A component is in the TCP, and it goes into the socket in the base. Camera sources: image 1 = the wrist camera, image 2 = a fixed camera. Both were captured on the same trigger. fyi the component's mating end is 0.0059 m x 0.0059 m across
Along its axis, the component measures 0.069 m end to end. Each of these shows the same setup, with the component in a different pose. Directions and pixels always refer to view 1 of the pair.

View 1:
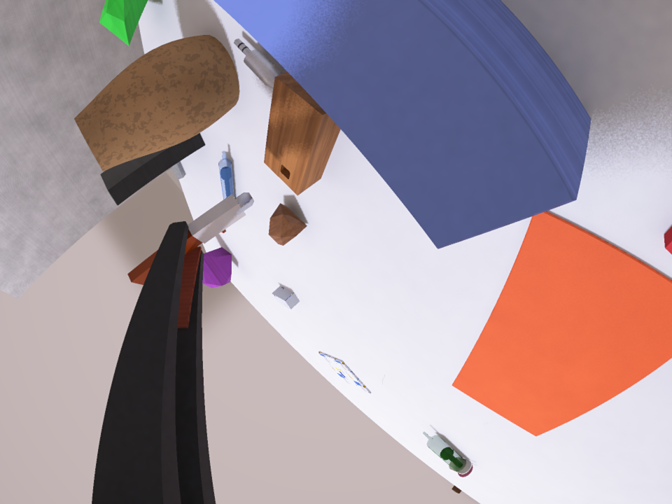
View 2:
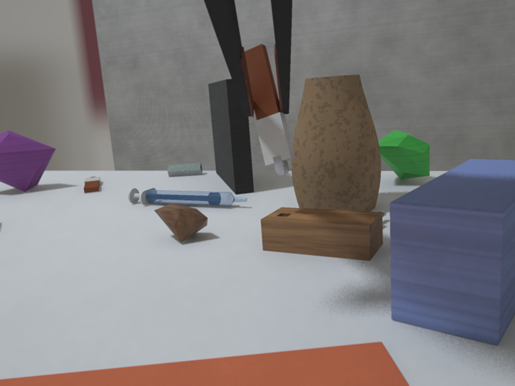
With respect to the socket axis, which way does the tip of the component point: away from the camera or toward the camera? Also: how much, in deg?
toward, 18°
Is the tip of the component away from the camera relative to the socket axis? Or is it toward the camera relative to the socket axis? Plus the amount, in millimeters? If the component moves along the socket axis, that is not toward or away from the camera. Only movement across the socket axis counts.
toward, 2.0 mm

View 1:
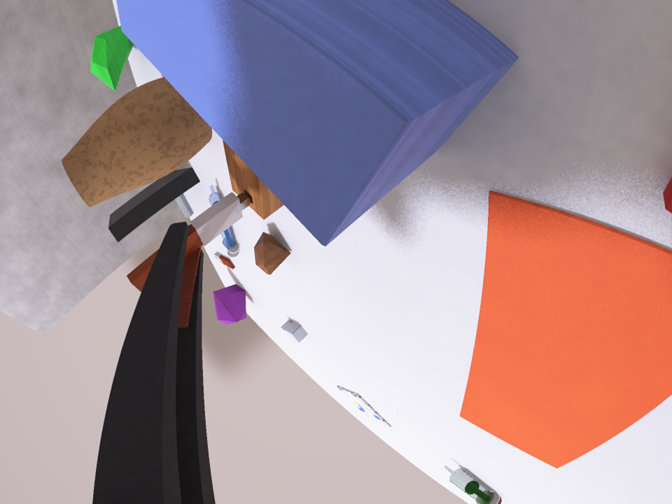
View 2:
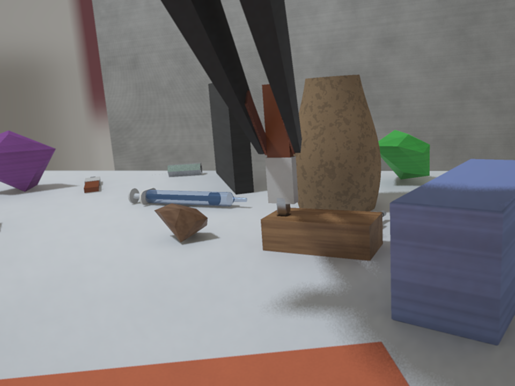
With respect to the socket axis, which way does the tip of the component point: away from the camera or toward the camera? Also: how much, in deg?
0°
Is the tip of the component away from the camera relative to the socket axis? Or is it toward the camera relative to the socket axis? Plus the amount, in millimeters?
toward, 0.1 mm
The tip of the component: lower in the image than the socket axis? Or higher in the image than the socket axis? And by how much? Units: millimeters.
lower, 0.1 mm
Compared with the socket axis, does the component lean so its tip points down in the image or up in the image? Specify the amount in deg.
0°

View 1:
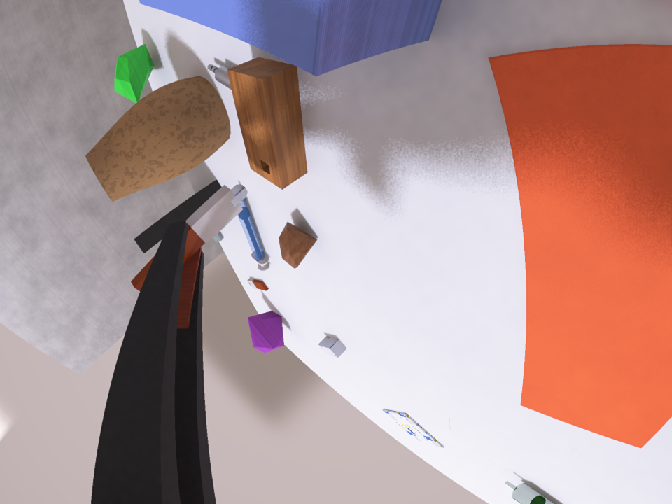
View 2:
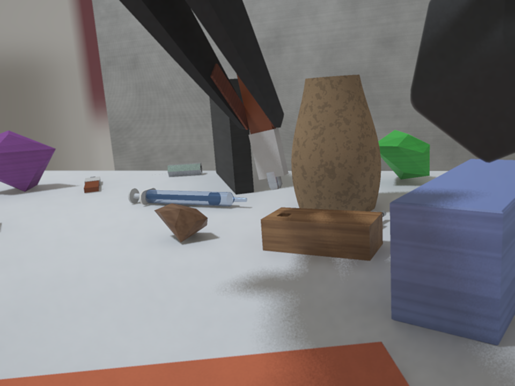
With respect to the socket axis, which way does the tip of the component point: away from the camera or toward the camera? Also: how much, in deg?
toward, 6°
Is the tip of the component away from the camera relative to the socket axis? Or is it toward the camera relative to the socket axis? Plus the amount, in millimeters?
away, 1.9 mm
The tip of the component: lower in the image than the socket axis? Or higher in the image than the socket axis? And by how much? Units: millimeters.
lower, 2.7 mm
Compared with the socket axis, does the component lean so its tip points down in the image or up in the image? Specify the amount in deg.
up, 8°

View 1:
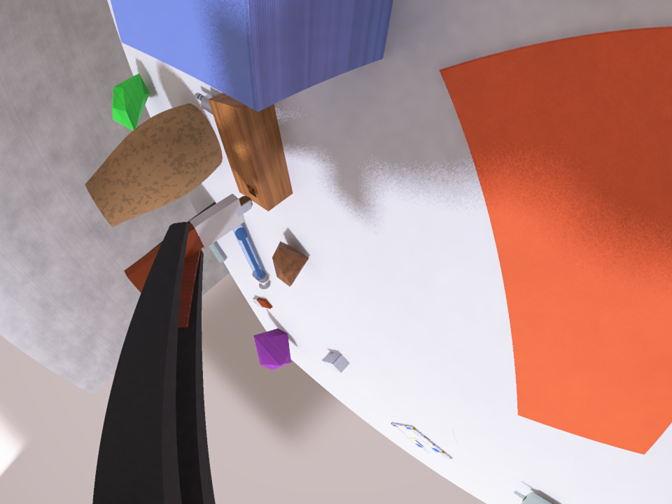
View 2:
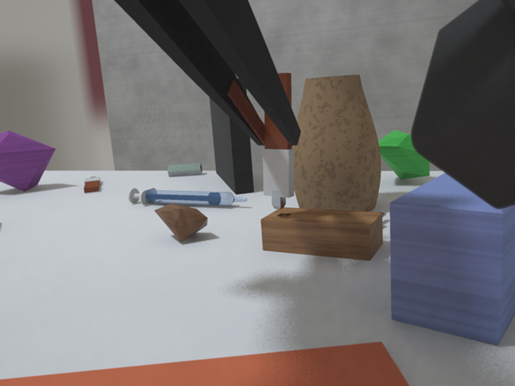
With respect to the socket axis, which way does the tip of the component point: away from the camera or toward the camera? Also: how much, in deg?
0°
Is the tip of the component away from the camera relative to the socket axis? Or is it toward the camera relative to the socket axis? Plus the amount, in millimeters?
toward, 4.1 mm
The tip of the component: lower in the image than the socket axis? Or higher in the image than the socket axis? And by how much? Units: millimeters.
lower, 3.7 mm
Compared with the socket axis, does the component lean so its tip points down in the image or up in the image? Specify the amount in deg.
down, 3°
